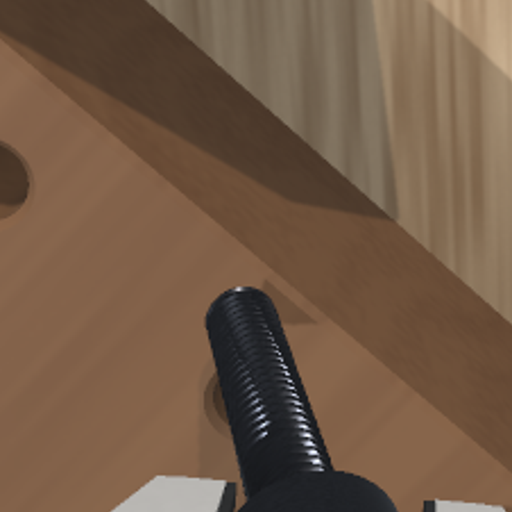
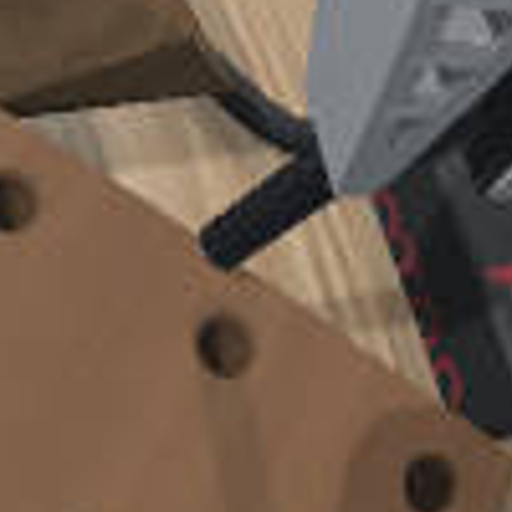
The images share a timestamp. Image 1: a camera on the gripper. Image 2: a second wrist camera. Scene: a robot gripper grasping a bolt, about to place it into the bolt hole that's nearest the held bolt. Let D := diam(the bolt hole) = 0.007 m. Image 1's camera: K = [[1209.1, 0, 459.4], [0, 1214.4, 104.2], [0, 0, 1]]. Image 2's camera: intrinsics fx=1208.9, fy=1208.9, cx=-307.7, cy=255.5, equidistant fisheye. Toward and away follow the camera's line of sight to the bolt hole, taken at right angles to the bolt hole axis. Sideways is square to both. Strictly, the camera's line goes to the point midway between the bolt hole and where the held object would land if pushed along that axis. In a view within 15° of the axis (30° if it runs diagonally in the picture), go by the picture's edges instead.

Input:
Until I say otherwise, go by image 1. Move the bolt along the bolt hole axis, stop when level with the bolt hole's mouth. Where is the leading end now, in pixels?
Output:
[247, 296]
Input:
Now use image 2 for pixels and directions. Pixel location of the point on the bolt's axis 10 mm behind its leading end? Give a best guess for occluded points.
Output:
[273, 208]
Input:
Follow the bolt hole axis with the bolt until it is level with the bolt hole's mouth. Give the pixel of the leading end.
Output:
[205, 262]
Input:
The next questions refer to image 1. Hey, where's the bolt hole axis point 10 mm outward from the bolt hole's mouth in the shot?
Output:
[235, 465]
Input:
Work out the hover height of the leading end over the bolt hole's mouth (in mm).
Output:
4.1
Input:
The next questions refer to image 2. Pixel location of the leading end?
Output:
[218, 247]
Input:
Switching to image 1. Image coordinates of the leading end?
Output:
[241, 317]
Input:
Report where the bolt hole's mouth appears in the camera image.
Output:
[251, 402]
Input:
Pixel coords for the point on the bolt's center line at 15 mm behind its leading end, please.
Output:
[269, 412]
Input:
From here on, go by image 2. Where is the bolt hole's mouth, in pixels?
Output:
[229, 346]
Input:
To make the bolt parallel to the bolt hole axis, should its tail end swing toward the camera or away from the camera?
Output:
Toward
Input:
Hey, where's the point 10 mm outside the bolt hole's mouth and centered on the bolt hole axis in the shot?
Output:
[264, 311]
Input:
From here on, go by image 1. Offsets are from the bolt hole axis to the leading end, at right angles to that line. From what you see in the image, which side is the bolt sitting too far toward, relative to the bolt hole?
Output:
The left
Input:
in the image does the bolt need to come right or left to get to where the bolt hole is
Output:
right
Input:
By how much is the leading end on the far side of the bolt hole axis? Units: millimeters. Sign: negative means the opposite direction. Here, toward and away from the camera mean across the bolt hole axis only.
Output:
-9.7
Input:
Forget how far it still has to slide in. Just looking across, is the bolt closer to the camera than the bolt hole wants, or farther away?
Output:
closer
